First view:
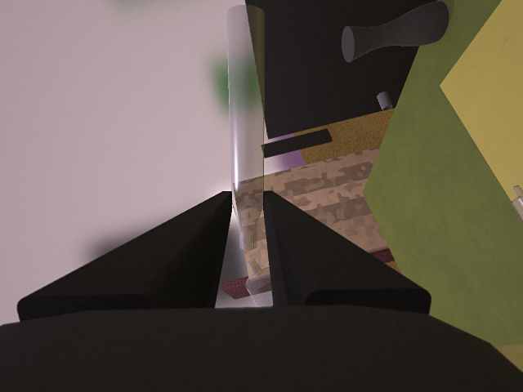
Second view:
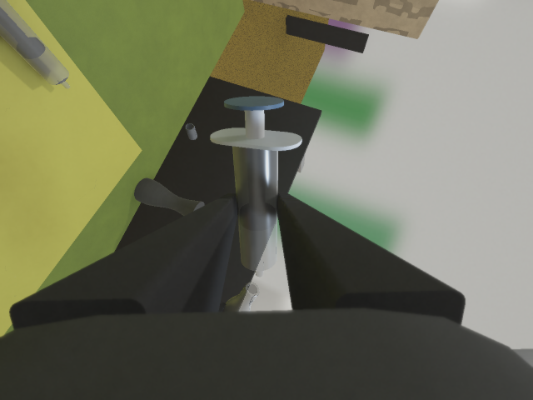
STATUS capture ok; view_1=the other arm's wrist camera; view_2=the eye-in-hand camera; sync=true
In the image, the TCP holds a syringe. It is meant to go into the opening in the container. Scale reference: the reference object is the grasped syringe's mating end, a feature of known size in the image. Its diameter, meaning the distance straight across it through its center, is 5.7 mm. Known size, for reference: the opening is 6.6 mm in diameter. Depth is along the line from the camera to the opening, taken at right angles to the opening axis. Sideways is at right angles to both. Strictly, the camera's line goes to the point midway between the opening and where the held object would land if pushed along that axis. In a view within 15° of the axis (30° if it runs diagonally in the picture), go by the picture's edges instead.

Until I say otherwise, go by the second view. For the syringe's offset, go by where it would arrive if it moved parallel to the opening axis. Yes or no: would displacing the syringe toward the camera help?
Yes

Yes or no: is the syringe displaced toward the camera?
No

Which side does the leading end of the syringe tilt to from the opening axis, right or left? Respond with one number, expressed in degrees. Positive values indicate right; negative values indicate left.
+26.3

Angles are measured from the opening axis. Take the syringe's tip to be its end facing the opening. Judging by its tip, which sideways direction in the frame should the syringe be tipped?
Left
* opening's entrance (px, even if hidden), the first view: (248, 247)
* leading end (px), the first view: (251, 260)
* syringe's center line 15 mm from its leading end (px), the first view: (262, 280)
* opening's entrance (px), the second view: (252, 289)
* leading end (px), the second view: (259, 274)
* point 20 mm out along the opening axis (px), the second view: (266, 270)
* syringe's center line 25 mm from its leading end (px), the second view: (258, 241)
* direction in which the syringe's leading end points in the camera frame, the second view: [0.01, 0.87, 0.49]
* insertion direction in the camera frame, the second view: [-0.42, 0.71, 0.57]
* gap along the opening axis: 10.4 mm
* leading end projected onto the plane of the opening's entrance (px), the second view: (252, 283)
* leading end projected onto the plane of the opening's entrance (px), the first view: (251, 244)
